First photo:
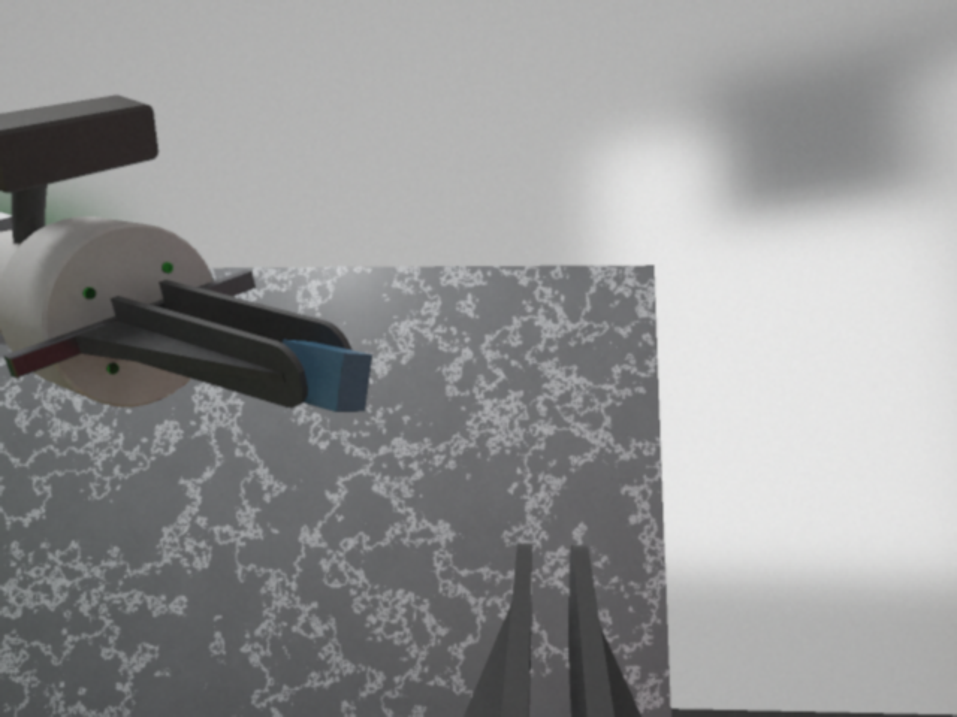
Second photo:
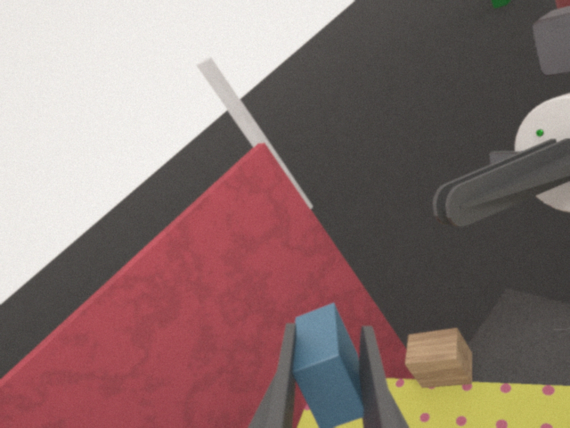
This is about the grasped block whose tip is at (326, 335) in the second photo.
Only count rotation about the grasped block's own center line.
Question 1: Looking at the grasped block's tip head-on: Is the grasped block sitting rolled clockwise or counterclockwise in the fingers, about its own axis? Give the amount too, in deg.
Clockwise, 24 degrees
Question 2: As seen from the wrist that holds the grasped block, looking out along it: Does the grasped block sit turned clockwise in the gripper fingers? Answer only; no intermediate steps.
No
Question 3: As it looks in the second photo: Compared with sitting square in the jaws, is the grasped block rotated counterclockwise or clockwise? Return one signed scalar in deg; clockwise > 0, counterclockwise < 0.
-24
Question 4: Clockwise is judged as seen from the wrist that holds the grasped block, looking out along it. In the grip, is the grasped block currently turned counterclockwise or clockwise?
Counterclockwise
